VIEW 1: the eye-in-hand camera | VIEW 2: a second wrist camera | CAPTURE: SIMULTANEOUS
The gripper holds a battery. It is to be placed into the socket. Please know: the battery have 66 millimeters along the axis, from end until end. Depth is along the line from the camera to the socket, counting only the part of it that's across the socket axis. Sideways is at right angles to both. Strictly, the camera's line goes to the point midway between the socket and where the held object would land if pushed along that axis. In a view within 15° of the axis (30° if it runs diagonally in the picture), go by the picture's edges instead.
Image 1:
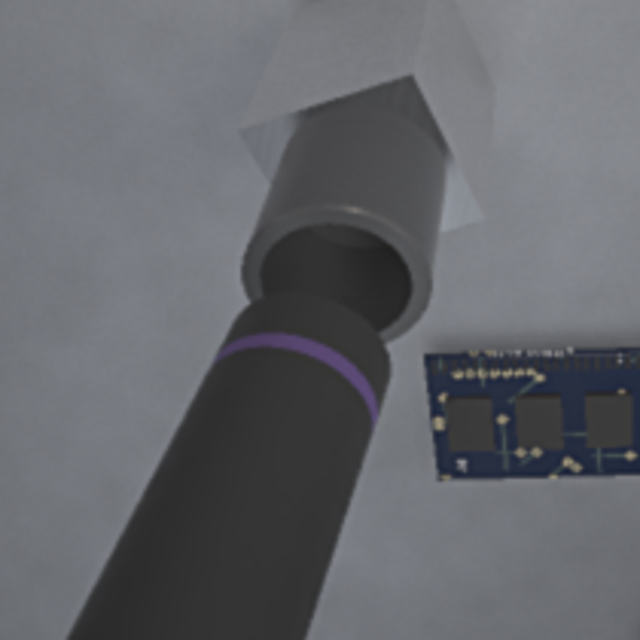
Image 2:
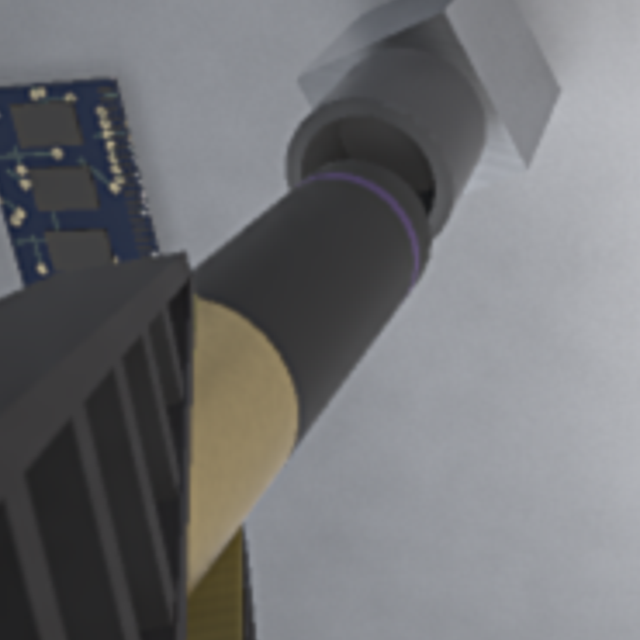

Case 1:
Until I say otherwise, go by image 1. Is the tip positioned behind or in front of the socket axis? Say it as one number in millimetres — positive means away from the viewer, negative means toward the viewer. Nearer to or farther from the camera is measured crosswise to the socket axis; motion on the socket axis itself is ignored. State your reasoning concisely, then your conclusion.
Image 1: tip at [311, 354], socket at [336, 283]
Image 2: tip at [359, 231], socket at [367, 181]
Let g be the gap along the axis, d the offset away from image 1's camera, and s the offset to the right in image 1
s ≈ -0.7 mm
In image 1 it looks 7.5 mm out along the axis: 0.71 g + 0.71 d = 7.5
In image 2 it looks 2.8 mm across the axis (right is positive): -0.91 d + 0.42 s = 2.8
Solving: g = 14.0 mm, d = -3.4 mm
So: -3.4
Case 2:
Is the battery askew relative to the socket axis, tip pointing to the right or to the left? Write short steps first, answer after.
Tip at [311, 354]
20 mm back along its center line: [237, 527]
If it were straight, that would be at [265, 528]
The difference has a component of 26.9 px to the left
At about 11.04 px/mm, that's 26.9 / 11.04 = 2.4 mm
Its tail end leans asin(2.4 / 20) = 7° that way, so its tip points to the right
So: right
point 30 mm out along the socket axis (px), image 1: [277, 512]
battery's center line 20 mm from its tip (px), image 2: [297, 296]
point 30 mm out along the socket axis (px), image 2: [285, 296]
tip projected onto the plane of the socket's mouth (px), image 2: [392, 182]
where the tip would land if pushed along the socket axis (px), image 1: [335, 261]
